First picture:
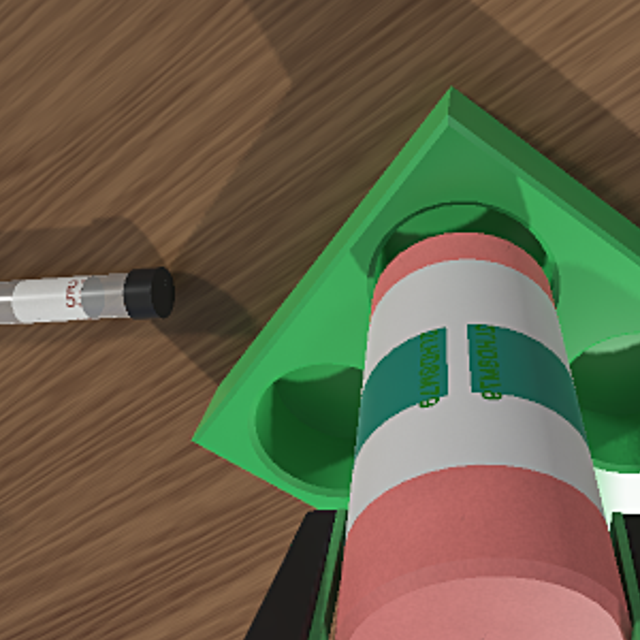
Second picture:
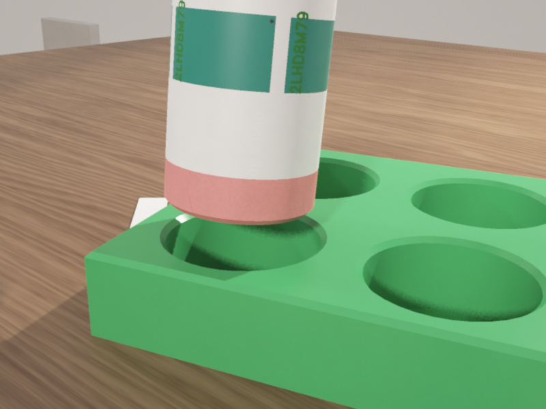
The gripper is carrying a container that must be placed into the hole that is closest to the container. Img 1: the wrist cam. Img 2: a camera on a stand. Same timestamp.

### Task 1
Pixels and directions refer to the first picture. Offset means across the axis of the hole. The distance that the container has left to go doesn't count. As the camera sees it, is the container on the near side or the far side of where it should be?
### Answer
the near side
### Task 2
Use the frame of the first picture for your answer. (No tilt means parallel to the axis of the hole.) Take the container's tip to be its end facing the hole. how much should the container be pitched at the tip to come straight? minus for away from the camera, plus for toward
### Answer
-5°
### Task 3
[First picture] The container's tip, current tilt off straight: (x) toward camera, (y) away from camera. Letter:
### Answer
x
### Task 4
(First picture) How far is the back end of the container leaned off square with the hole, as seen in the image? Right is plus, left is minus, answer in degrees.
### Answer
4°
